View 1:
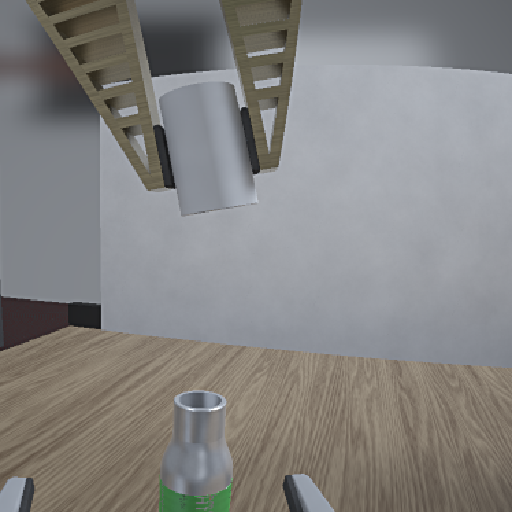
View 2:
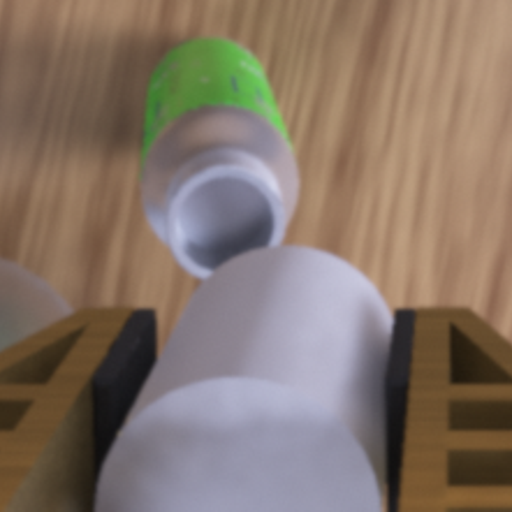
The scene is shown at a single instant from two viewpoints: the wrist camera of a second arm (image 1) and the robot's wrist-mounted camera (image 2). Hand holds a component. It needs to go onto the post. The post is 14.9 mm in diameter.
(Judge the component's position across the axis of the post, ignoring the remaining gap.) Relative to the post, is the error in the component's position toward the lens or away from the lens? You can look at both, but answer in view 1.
Away from the lens
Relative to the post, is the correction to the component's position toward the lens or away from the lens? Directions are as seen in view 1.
Toward the lens
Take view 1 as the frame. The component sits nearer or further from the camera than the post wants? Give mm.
Further, 0.8 mm.
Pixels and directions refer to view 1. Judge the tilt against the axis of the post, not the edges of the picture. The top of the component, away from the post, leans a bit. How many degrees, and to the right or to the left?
11° to the left
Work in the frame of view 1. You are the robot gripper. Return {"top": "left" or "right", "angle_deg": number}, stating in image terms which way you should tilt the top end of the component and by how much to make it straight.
{"top": "right", "angle_deg": 11}
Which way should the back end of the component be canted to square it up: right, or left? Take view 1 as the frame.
It should be canted right.
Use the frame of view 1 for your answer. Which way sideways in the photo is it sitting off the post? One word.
right
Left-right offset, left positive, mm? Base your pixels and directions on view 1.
-4.0 mm
